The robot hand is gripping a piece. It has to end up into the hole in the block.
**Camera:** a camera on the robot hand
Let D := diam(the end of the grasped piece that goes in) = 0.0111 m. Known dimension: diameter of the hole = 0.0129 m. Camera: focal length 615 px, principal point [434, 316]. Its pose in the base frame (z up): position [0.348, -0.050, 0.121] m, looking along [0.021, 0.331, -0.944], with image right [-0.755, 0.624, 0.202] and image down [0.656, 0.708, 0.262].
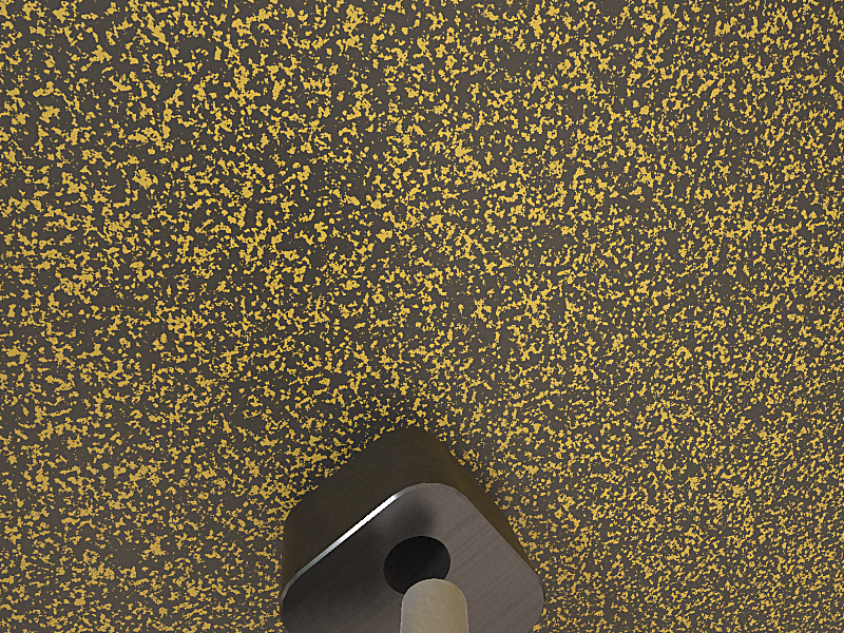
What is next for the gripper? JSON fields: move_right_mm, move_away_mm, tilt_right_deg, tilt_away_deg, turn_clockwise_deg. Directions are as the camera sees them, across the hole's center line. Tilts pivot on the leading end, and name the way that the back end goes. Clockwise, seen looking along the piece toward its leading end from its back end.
{"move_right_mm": -1.3, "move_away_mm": 0.4, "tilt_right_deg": 12, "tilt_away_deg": 2, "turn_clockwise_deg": 0}

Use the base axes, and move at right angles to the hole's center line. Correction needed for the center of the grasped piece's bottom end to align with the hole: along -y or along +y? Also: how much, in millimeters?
0 mm

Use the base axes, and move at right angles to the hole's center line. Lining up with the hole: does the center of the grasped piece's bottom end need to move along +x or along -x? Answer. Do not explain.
+x

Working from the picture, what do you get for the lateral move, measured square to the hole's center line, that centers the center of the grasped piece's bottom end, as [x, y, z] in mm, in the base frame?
[1.4, -0.2, 0.0]

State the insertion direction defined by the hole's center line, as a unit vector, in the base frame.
[0.00, 0.00, -1.00]

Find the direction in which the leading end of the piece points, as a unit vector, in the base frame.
[-0.17, 0.11, -0.98]

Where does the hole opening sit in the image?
[417, 566]

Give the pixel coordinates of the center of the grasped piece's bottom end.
[434, 599]

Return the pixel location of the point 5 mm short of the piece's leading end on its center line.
[434, 621]

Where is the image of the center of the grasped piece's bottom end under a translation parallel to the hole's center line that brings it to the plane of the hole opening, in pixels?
[423, 562]
